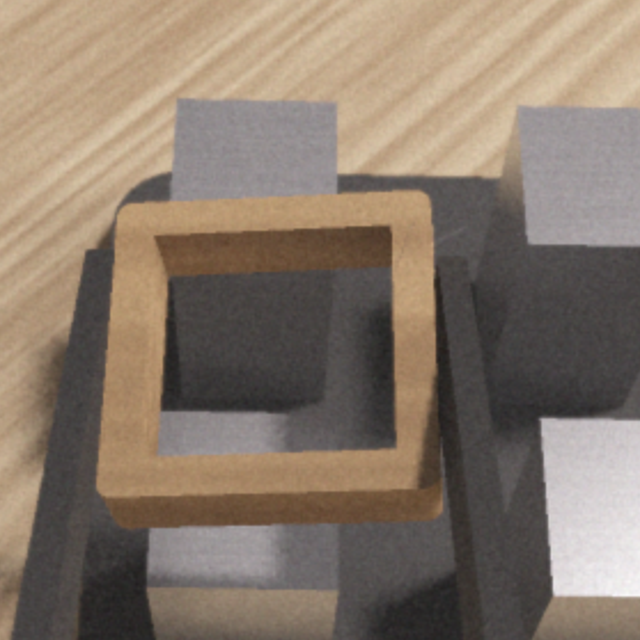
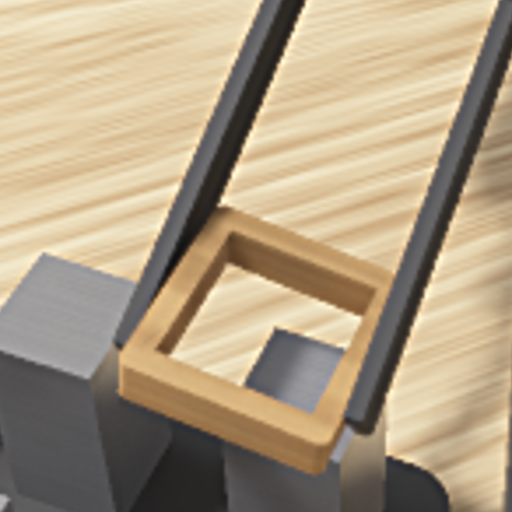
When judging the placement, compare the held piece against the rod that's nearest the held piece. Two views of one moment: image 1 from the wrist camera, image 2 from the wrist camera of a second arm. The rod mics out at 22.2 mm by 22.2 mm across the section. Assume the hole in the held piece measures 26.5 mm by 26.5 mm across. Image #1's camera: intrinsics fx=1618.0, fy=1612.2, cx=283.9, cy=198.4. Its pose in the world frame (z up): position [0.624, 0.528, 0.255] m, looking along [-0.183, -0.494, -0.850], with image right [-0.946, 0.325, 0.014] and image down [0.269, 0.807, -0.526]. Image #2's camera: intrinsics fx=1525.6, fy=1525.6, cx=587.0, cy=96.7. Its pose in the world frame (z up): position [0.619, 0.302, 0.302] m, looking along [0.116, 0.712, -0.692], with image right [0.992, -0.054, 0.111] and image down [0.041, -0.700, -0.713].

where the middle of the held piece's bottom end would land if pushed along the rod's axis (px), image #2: x=269, y=417

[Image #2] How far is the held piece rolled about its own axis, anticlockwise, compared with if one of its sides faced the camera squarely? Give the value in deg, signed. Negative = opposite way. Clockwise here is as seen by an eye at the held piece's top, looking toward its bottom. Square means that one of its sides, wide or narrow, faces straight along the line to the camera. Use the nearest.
-18
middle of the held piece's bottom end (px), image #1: x=279, y=375
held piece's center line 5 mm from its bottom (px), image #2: x=268, y=334
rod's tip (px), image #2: x=306, y=392
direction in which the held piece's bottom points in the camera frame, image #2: [-0.23, 0.67, 0.70]
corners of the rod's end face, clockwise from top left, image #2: x=275, y=326, x=388, y=362, x=339, y=462, x=220, y=423
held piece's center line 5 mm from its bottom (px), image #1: x=274, y=355
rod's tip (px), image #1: x=245, y=498

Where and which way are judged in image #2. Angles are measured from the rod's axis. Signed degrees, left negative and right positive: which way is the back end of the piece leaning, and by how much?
+7°

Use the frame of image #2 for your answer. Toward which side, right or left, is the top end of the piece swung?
right

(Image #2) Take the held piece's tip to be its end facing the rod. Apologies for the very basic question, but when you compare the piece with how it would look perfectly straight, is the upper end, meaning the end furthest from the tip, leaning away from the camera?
No
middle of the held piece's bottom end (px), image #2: x=265, y=351
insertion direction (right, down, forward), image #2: [-0.11, 0.71, 0.69]
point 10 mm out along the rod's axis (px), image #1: x=244, y=465
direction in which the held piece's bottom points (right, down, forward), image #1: [0.11, 0.52, 0.85]
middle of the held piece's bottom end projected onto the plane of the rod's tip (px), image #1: x=277, y=443

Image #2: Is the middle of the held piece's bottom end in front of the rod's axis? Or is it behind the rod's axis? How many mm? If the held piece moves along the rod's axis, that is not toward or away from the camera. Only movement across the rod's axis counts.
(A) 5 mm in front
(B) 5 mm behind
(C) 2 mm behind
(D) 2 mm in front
A

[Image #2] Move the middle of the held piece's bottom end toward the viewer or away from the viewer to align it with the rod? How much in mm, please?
away, 5 mm

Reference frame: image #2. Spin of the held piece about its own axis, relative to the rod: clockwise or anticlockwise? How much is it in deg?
0 degrees

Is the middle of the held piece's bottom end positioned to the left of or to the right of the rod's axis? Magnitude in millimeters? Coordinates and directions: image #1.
right, 4 mm

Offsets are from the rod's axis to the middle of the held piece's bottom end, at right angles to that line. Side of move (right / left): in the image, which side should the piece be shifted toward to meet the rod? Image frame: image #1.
Left

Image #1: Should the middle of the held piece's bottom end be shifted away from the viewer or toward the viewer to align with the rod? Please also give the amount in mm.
toward, 7 mm
